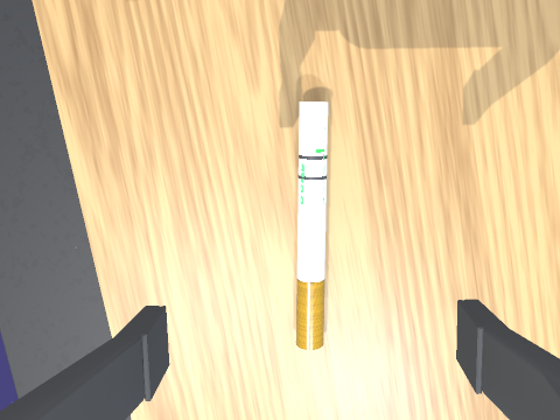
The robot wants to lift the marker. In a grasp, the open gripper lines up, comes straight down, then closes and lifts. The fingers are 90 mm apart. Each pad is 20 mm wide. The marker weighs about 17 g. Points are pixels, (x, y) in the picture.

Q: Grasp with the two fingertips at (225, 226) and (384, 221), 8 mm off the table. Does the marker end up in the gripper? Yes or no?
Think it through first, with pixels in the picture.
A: Way in: clear.
The fingers overlap it by 8 mm from their tips.
Width at the pads: 16 mm
Once gripped, the pads press on it head-on.
Weight: about 17 g
Center of mass: (311, 227), 2 mm horizontally from the middle of where it's gripped
The pads can hold that.
Answer: Yes
